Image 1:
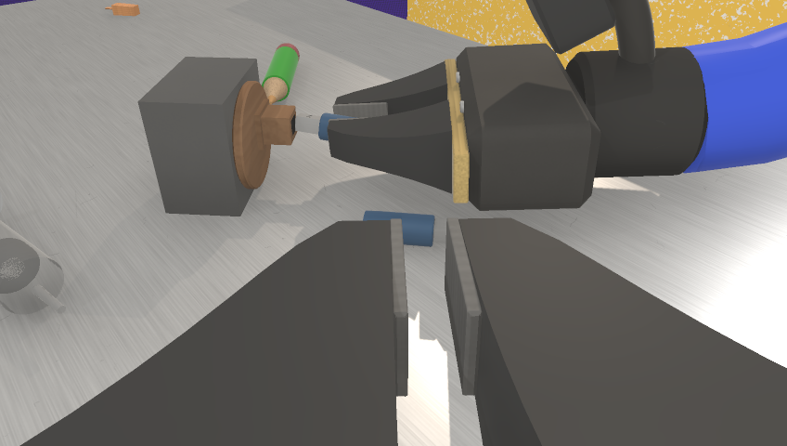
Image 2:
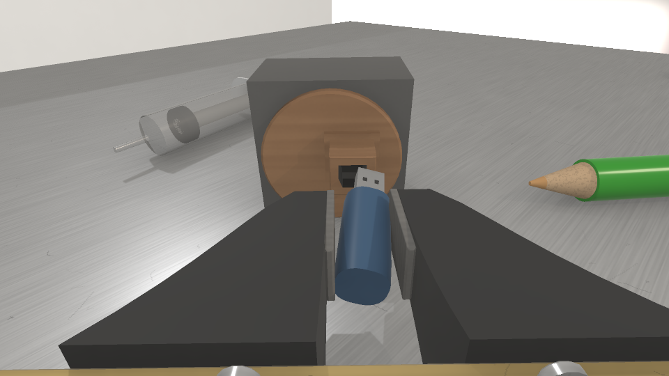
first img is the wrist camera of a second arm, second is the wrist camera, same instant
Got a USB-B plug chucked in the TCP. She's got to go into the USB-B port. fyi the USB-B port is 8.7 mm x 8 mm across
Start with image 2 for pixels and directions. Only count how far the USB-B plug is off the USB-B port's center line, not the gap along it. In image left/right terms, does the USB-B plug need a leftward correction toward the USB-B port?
Yes

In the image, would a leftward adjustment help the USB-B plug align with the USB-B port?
Yes

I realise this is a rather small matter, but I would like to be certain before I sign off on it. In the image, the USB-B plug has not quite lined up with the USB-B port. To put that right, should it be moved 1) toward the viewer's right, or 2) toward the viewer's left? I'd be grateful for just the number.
2

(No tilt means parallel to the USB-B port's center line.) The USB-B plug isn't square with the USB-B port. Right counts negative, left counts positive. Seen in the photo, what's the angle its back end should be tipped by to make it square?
-5°

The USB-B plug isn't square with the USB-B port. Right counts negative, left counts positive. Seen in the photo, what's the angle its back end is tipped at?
5°

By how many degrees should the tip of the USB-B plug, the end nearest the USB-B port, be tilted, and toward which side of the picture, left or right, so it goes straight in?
5° to the left

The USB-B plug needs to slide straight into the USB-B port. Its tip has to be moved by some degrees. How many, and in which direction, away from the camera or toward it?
5 degrees, away from the camera.

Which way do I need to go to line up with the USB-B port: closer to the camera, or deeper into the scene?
Closer to the camera.

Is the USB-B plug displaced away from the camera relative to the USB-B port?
Yes

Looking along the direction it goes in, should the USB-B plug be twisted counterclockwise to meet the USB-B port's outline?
Yes.

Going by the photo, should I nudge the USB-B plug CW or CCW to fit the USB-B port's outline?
Nudge it 14° CCW.

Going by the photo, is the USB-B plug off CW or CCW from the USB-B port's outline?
It's off 14° CW.
